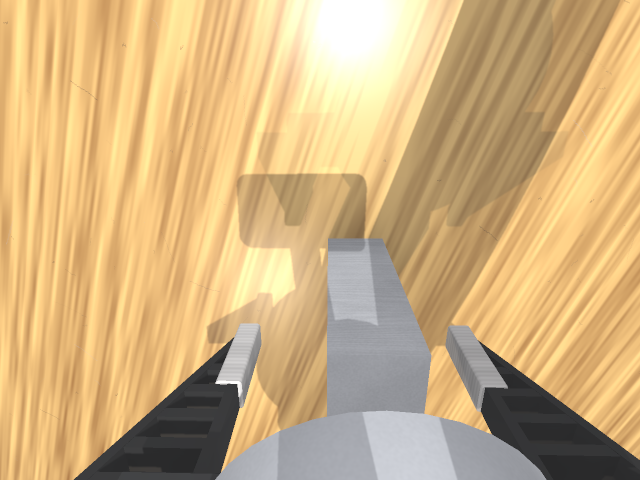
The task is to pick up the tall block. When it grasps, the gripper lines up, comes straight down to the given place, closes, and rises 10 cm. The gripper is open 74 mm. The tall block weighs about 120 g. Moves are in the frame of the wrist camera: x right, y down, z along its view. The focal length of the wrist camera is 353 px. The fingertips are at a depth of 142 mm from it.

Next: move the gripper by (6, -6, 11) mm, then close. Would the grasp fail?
No.

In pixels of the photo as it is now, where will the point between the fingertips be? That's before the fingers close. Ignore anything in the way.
(363, 315)
